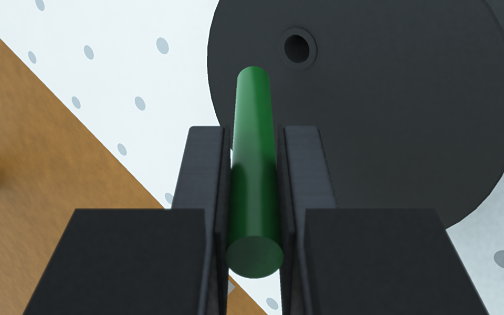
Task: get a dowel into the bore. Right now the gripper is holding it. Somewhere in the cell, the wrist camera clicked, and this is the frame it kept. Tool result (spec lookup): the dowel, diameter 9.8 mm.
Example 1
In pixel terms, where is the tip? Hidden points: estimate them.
[253, 81]
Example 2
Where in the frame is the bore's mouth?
[296, 49]
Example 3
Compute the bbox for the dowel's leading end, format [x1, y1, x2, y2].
[237, 66, 269, 96]
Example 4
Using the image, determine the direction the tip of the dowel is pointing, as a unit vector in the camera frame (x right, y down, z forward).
[0.00, -0.52, 0.85]
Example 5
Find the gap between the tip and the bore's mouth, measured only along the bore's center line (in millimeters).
32.0 mm
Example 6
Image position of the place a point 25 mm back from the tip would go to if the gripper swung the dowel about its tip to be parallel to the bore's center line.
[200, 112]
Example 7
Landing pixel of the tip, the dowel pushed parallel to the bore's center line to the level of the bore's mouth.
[305, 51]
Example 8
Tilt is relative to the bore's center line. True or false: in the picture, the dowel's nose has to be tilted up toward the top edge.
False
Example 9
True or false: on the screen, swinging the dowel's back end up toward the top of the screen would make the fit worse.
False
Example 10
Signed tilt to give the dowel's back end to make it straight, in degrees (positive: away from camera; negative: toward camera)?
+29°
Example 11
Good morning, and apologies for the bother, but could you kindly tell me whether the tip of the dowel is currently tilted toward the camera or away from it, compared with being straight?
Away
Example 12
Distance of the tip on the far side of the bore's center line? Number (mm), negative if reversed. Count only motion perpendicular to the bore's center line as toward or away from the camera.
-2.7
